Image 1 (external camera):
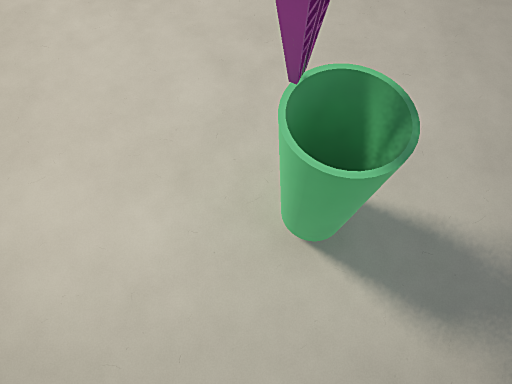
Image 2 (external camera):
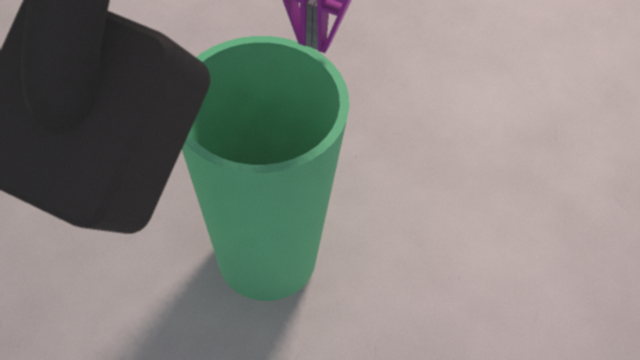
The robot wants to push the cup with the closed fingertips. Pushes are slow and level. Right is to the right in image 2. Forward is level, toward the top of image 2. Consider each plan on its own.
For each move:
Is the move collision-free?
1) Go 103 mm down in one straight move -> No.
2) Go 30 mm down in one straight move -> No.
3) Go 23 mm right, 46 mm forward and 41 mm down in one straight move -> Yes.
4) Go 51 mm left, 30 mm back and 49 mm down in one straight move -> No.
